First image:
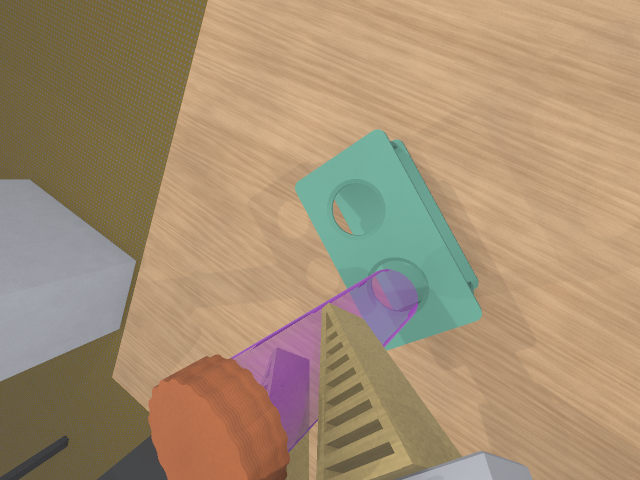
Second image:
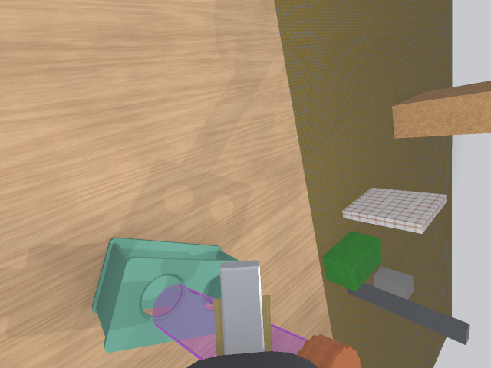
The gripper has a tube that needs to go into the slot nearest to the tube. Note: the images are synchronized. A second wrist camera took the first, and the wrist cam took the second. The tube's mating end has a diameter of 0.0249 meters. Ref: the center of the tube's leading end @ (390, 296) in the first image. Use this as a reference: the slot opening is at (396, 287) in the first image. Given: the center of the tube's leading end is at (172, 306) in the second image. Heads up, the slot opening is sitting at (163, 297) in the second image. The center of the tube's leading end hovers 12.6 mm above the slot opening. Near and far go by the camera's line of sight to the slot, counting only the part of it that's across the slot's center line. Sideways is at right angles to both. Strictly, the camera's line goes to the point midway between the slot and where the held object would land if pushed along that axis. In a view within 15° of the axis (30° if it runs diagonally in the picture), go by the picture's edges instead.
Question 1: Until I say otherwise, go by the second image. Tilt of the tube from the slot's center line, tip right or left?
left
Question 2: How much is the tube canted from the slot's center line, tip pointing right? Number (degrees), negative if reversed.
-10
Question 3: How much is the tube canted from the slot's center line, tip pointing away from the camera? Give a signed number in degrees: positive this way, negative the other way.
3
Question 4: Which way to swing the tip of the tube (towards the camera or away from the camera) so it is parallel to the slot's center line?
towards
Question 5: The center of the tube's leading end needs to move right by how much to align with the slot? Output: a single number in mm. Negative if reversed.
-0.1
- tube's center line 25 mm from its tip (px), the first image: (365, 316)
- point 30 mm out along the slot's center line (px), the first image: (382, 310)
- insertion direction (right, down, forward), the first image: [0.40, -0.18, 0.90]
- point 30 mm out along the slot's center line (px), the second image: (185, 322)
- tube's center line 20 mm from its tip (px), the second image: (191, 317)
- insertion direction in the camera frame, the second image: [-0.62, -0.08, 0.78]
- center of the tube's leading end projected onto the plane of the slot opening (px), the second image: (164, 297)
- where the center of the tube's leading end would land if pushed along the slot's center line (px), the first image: (396, 287)
